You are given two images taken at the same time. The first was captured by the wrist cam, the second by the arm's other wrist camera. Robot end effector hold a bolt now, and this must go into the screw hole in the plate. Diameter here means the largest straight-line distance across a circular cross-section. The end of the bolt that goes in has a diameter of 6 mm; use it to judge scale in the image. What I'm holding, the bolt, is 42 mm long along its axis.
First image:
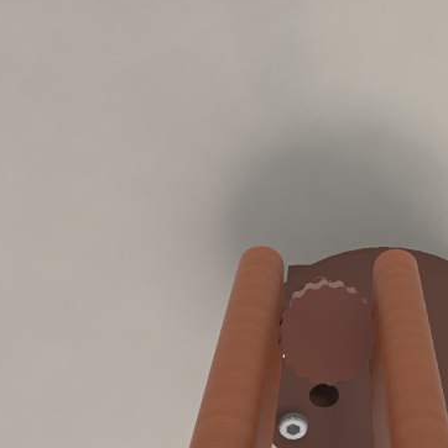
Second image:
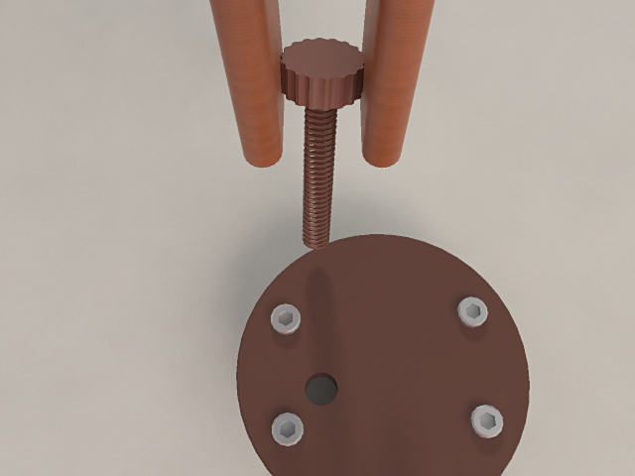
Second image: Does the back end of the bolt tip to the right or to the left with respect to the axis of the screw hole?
Right
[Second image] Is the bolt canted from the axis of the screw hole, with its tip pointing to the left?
Yes
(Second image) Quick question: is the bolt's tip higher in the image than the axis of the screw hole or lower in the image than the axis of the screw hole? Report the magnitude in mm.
Higher, 30.5 mm
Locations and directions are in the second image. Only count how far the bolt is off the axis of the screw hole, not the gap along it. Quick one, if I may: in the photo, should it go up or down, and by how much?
Down, 30.5 mm
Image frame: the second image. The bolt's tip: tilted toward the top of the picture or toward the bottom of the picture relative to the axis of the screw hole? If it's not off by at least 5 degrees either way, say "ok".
Down
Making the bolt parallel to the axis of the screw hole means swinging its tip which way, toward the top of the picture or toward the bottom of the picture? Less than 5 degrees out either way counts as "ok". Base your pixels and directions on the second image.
Up
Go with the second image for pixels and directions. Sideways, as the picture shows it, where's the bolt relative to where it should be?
Too far left
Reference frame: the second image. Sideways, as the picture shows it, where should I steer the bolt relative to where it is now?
Further right
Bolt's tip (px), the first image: [321, 290]
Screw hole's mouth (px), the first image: [324, 395]
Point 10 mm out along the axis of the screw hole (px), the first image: [323, 428]
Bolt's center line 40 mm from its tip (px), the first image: [327, 331]
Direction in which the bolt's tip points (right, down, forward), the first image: [-0.11, 0.03, 0.99]
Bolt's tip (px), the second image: [315, 240]
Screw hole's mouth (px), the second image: [321, 388]
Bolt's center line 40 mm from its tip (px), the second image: [322, 69]
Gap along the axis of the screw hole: 4.8 mm
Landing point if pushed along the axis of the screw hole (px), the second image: [315, 248]
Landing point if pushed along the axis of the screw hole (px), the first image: [321, 277]
